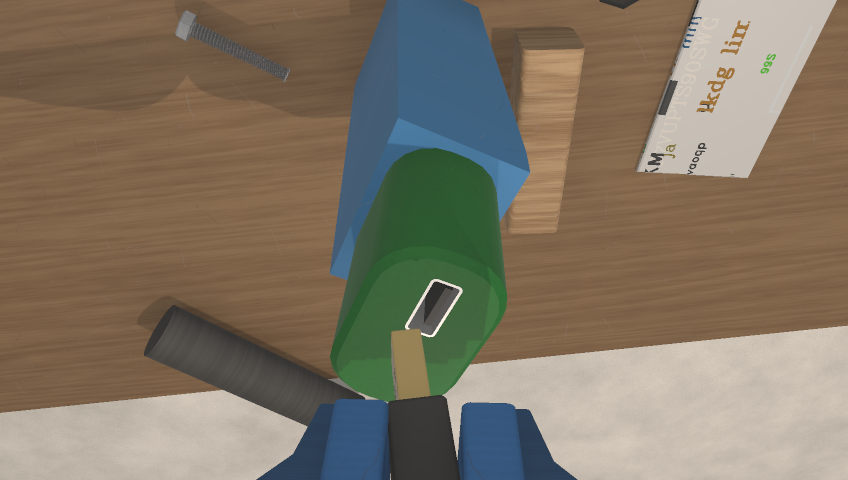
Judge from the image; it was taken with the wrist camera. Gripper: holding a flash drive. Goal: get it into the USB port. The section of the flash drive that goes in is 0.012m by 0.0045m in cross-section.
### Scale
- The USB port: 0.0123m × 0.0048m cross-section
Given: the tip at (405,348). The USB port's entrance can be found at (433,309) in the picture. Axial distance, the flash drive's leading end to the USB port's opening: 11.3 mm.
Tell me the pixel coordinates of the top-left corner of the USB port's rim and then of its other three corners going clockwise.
(434,280), (460,289), (431,335), (407,327)
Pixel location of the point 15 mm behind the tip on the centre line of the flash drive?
(417,441)
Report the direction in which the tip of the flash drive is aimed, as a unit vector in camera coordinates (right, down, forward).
[-0.14, -0.76, 0.63]
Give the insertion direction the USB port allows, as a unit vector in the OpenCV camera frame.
[0.03, -0.60, 0.80]
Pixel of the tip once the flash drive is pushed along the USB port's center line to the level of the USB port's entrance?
(409,300)
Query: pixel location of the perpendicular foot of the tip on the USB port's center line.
(430,357)
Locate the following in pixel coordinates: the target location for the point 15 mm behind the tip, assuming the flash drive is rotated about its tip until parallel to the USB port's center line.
(397,429)
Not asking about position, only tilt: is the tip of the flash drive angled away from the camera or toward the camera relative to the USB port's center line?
Toward
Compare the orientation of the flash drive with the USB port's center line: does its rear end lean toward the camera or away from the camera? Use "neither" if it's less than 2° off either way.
Away
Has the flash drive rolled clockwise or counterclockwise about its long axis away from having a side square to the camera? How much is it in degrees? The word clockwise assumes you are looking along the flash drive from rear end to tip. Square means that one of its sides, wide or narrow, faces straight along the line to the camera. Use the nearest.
3.9° clockwise
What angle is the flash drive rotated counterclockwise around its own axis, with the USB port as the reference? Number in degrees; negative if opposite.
22.3
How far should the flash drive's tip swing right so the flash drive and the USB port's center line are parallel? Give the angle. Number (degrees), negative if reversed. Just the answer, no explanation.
11.0
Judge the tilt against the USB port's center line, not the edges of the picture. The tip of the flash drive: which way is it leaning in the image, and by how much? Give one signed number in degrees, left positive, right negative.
11.0°
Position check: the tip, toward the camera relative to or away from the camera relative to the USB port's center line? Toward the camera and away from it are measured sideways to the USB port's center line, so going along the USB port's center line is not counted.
Toward
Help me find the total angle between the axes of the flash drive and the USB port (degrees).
17.1
